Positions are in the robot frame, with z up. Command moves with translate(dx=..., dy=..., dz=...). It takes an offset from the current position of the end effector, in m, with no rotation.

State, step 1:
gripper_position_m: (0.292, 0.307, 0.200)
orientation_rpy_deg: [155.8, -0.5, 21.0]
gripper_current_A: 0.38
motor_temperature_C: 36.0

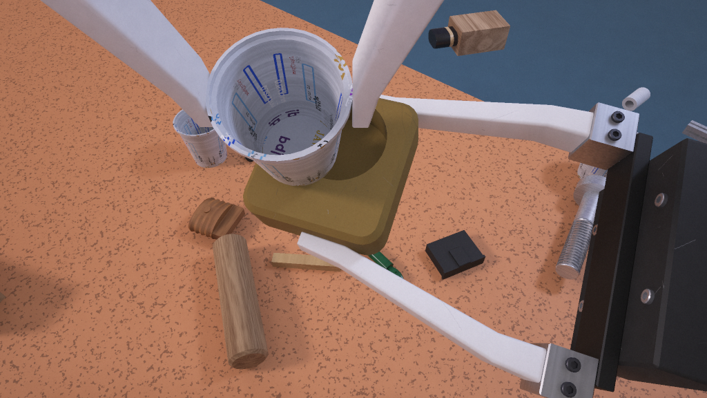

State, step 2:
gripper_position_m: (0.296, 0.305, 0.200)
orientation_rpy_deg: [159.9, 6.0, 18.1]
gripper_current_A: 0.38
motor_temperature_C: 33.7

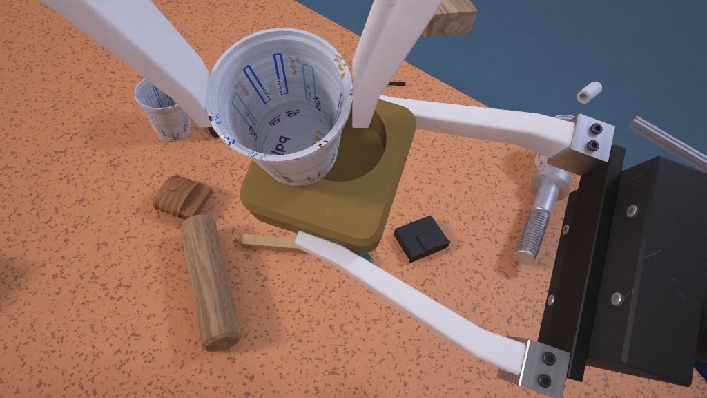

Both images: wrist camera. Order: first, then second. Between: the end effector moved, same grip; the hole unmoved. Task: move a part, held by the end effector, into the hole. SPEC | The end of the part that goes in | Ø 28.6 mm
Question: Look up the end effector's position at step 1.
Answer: (0.292, 0.307, 0.200)
